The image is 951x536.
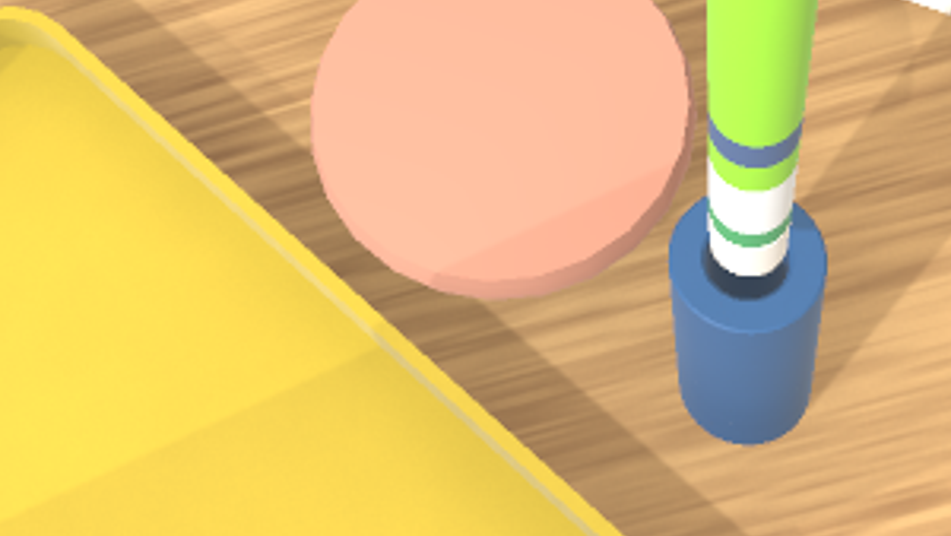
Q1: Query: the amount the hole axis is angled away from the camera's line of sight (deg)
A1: 19 degrees
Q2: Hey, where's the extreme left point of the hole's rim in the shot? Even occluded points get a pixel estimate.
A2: (704,255)
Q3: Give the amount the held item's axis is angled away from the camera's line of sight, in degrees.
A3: 15 degrees
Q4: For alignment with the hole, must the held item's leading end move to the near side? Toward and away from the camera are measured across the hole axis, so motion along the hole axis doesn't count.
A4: No
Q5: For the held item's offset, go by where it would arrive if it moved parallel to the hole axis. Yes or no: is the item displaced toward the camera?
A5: Yes
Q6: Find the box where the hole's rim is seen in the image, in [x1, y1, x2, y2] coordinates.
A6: [704, 218, 789, 297]
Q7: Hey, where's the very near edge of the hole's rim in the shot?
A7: (746,297)
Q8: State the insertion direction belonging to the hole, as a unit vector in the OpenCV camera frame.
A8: [0.22, 0.45, 0.87]
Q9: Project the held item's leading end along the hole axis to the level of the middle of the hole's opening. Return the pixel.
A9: (747,263)
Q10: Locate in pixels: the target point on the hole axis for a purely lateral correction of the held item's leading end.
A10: (747,236)
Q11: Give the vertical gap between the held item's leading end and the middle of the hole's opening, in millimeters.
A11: 8.6 mm
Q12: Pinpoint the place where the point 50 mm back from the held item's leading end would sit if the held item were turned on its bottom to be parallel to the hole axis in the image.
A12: (751,84)
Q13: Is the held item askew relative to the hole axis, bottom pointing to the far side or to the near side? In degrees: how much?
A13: Far side, 4 degrees
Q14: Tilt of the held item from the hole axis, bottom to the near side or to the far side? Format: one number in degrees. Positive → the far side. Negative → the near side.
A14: 4
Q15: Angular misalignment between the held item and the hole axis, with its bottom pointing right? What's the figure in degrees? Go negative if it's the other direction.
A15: 0
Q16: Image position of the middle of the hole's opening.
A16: (747,257)
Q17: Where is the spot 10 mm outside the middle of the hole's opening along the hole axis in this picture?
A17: (747,232)
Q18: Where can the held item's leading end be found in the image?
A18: (748,241)
